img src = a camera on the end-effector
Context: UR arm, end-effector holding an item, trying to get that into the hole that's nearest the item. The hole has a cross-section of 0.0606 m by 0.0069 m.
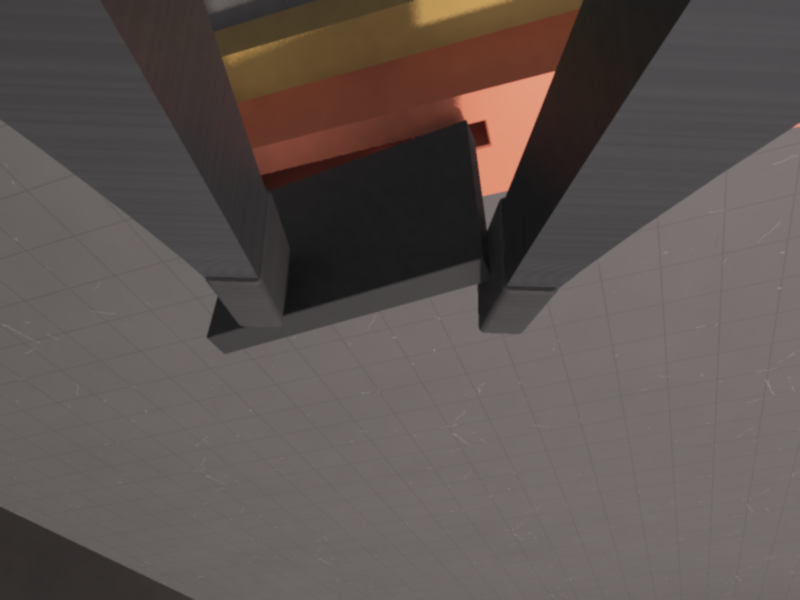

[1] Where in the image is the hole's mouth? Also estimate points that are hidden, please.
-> [367, 162]
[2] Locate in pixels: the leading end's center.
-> [354, 171]
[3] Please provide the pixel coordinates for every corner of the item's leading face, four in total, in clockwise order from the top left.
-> [243, 199], [466, 118], [475, 140], [257, 216]
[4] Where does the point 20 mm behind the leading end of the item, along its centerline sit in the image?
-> [349, 226]
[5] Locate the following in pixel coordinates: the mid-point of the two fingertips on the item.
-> [383, 288]
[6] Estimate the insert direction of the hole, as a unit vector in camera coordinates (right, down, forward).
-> [0.00, -0.75, 0.66]
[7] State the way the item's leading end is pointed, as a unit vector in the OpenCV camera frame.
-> [0.00, -0.75, 0.66]
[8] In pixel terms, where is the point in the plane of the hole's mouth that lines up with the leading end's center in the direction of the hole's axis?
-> [355, 163]
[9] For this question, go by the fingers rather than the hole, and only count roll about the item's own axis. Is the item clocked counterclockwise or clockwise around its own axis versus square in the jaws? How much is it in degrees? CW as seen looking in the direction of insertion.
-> 25.7° counterclockwise
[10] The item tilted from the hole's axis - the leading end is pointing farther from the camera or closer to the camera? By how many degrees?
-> 0.0°
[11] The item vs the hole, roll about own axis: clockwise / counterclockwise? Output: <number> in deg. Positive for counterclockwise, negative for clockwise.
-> 7.0
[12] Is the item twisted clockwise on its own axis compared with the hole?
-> No
